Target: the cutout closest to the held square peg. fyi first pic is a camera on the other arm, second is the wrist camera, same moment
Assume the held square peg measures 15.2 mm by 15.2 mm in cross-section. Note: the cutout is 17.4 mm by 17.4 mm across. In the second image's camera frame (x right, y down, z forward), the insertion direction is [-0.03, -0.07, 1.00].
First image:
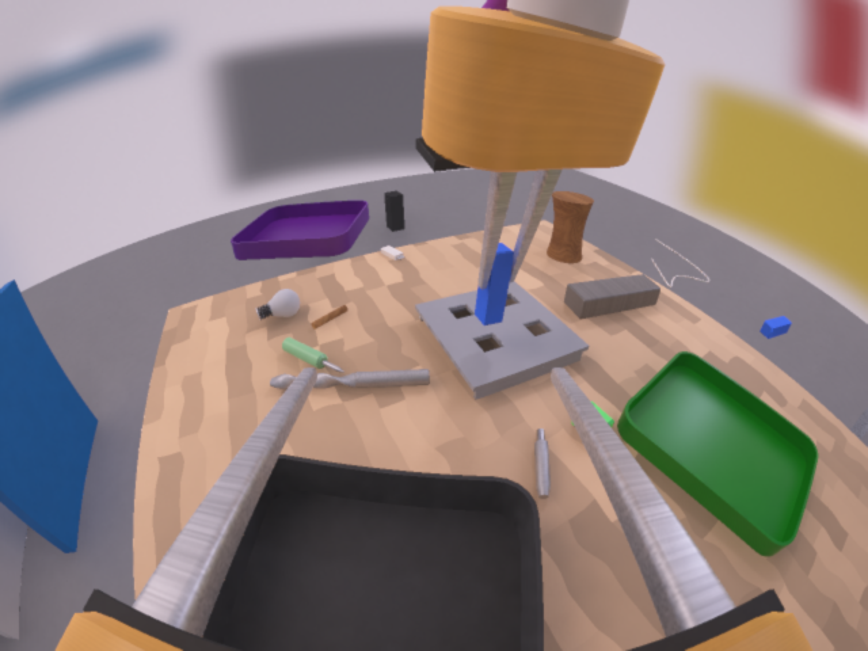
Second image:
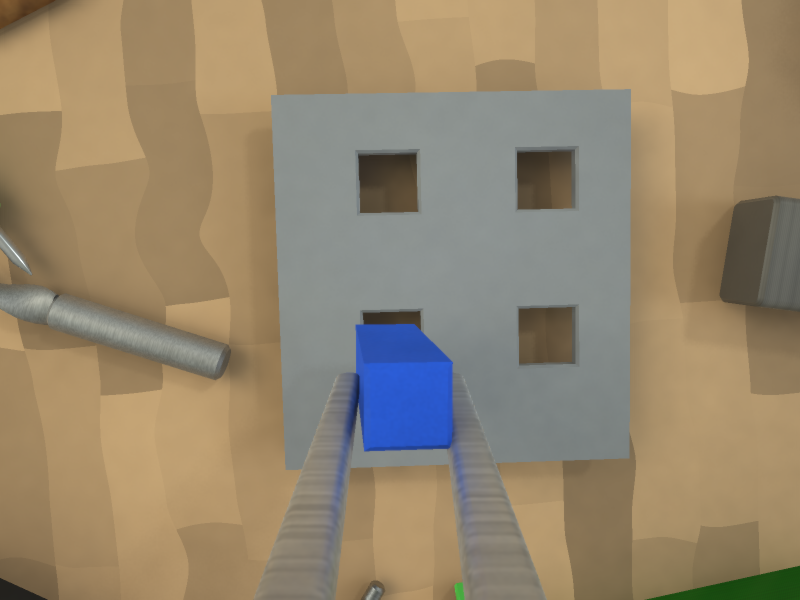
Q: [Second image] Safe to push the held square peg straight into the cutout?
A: No. Tilt the held square peg's back end 4 degrees left, pivoting on its tip. Shift the held square peg 2.4 mm right. Then push it straight in.
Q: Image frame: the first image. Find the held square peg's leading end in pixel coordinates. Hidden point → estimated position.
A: (488, 319)
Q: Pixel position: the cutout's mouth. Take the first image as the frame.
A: (488, 342)
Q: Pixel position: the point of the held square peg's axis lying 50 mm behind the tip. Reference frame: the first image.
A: (497, 256)
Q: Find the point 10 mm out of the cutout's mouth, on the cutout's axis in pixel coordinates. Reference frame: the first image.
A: (489, 331)
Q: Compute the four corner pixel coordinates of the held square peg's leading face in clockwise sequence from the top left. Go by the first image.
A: (476, 316), (491, 313), (500, 322), (484, 325)
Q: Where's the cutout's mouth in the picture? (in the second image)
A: (392, 341)
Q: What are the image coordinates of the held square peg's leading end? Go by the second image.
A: (384, 352)
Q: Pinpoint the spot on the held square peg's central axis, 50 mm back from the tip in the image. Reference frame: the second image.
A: (404, 398)
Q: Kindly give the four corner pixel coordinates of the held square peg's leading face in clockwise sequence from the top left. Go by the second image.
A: (359, 328), (409, 327), (409, 377), (359, 378)
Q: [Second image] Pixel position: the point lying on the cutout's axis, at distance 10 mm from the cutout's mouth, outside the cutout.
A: (393, 346)
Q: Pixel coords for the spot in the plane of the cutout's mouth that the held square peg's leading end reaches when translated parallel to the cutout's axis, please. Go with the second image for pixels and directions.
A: (384, 340)
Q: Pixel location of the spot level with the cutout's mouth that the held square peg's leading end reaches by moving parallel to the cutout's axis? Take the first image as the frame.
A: (485, 342)
